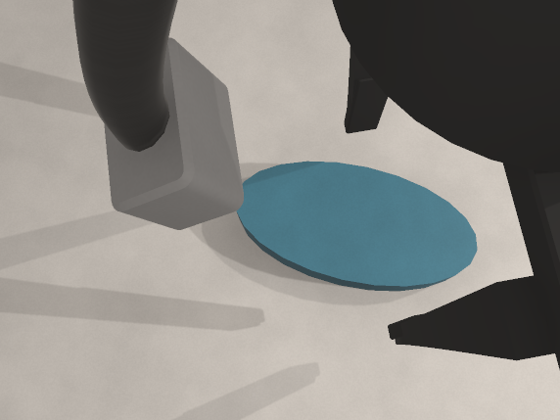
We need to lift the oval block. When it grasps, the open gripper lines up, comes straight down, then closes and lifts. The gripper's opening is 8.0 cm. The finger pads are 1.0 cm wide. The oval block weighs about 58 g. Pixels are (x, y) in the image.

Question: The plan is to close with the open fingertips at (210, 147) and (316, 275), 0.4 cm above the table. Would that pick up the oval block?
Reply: No.
